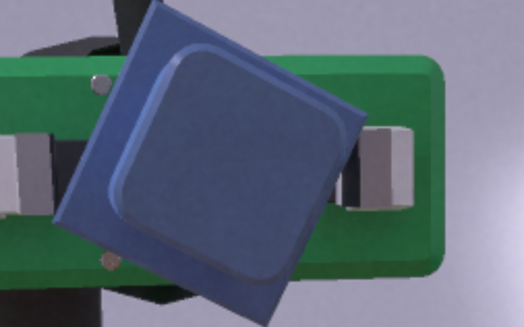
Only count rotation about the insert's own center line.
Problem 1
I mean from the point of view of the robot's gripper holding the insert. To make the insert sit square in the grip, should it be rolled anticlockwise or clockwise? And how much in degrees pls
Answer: clockwise, 28°
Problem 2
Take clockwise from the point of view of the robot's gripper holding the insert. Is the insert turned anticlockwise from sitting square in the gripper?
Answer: yes
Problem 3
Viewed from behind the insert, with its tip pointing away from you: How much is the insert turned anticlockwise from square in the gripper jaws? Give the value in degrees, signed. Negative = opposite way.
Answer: 28
